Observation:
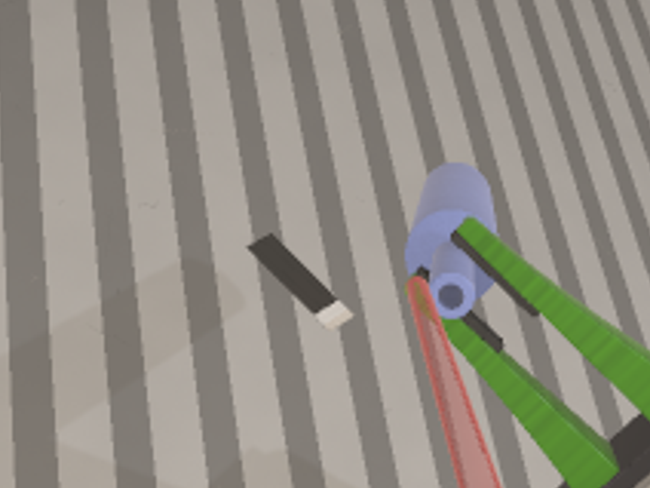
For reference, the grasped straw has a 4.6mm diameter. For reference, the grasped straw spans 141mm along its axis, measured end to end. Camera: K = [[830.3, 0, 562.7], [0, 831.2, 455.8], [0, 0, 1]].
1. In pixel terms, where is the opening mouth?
[450, 296]
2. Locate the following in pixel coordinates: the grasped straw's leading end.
[417, 287]
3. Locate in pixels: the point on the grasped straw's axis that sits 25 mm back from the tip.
[428, 322]
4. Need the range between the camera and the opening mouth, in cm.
18.0 cm
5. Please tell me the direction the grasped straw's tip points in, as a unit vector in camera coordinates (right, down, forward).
[-0.23, -0.43, 0.87]
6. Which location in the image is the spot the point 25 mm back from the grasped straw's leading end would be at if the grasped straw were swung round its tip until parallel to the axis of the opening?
[409, 324]
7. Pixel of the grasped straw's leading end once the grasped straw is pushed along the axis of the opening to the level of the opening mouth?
[417, 285]
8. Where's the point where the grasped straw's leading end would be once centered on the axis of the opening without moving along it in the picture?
[450, 298]
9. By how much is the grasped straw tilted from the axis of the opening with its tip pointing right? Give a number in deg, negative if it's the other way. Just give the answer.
-7
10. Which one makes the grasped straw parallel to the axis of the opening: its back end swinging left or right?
Left
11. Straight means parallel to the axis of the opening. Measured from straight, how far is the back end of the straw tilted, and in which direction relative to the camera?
2°, toward the camera
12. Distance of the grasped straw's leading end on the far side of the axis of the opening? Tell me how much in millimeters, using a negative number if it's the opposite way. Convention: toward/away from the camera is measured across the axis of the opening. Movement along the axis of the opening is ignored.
-1.2
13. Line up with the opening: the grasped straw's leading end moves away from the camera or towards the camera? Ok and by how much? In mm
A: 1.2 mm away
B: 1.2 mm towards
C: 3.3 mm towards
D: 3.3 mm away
A
